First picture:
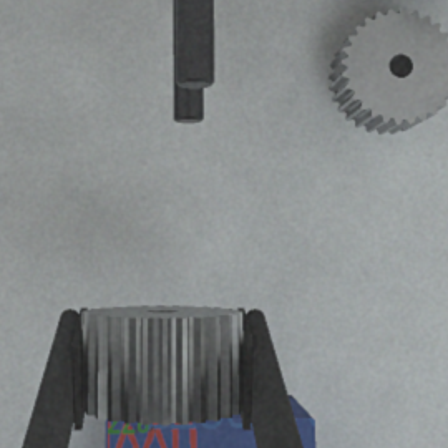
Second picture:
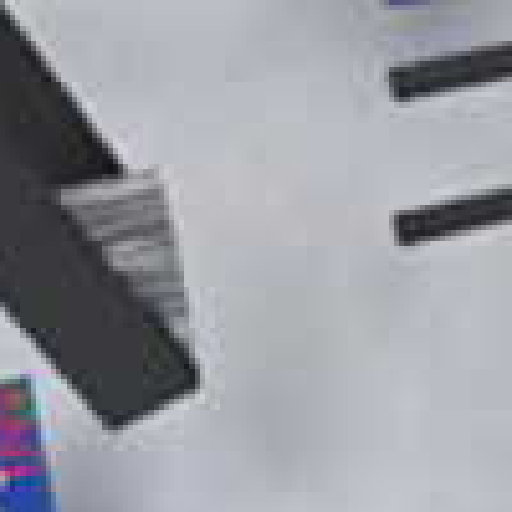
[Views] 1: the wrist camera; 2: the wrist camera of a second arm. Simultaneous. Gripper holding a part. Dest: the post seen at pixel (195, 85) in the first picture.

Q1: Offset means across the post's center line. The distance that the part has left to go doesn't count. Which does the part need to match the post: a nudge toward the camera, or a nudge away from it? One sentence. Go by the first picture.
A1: It needs a nudge toward the camera.
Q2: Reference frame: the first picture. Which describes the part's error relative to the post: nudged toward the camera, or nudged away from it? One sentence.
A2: It's nudged away from the camera.
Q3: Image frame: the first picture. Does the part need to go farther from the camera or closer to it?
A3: Closer to the camera, by 28.8 mm.
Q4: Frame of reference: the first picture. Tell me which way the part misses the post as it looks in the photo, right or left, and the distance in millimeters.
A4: Left, 4.7 millimeters
